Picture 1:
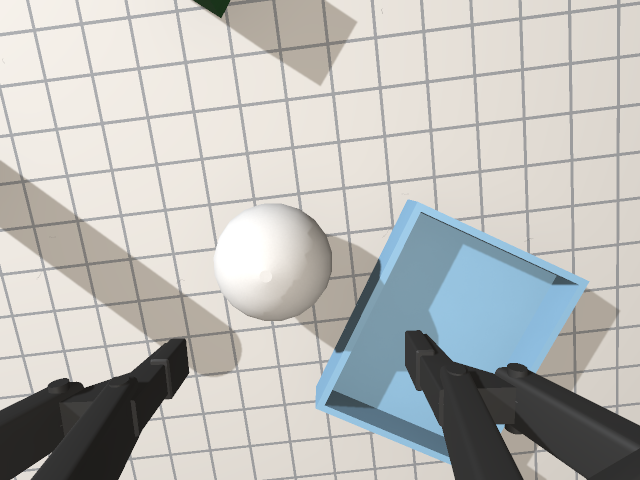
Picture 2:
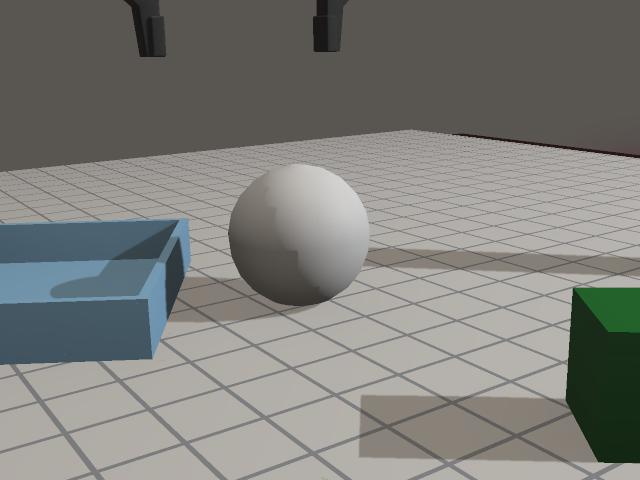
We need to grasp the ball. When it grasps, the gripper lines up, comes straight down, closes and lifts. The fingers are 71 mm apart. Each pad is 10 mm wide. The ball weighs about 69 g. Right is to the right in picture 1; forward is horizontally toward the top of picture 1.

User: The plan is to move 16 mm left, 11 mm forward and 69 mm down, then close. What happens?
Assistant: It's held firmly, and lifts cleanly.

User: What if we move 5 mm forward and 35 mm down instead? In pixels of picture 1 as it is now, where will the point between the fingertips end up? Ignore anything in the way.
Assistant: (301, 303)

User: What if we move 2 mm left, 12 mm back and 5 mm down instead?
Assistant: (291, 378)

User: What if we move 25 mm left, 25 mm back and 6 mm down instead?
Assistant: (226, 410)
